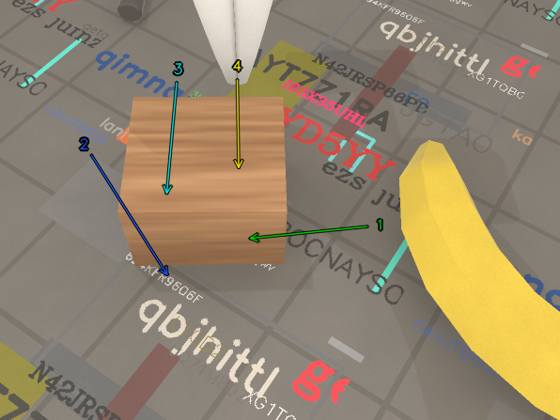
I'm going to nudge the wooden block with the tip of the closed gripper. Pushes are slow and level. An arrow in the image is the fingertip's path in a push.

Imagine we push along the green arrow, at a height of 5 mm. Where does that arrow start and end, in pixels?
From [367, 226] to [250, 238]

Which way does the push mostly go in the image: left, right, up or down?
left

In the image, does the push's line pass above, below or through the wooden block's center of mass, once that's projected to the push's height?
Below it

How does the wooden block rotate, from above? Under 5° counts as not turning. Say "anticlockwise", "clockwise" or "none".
clockwise
